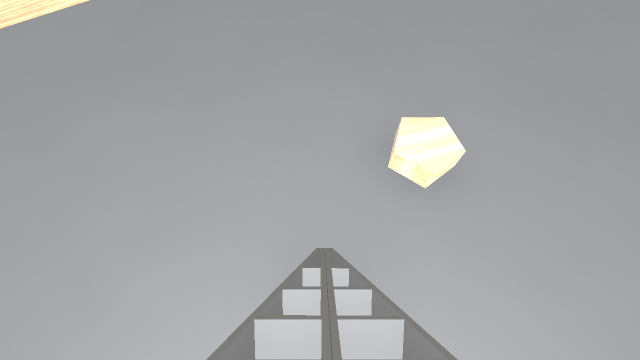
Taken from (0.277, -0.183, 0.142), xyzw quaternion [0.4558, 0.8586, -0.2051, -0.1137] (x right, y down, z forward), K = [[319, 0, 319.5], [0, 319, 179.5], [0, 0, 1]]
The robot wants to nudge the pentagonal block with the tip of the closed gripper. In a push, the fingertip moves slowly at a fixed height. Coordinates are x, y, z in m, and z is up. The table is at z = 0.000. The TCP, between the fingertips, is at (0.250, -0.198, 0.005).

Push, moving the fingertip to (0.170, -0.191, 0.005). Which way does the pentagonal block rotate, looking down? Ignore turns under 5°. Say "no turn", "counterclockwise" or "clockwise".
clockwise
